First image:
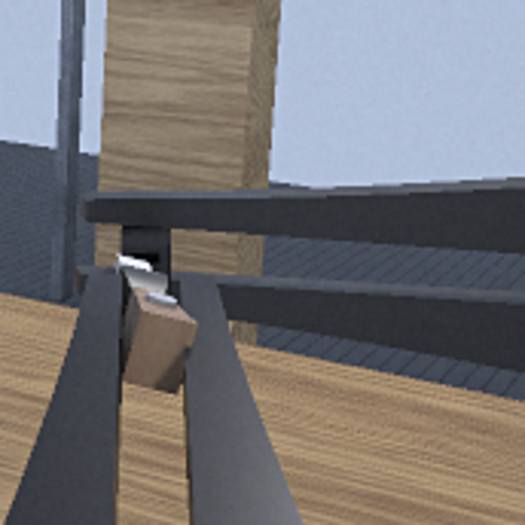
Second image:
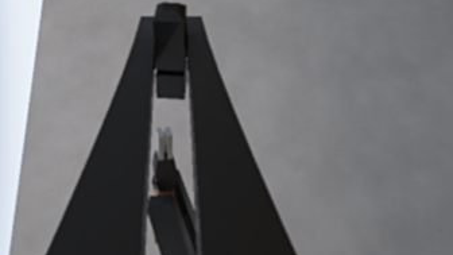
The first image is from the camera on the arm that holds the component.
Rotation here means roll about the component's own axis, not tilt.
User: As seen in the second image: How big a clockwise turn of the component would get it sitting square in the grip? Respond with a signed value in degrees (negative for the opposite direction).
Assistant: 16.0
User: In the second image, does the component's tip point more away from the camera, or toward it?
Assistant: Toward
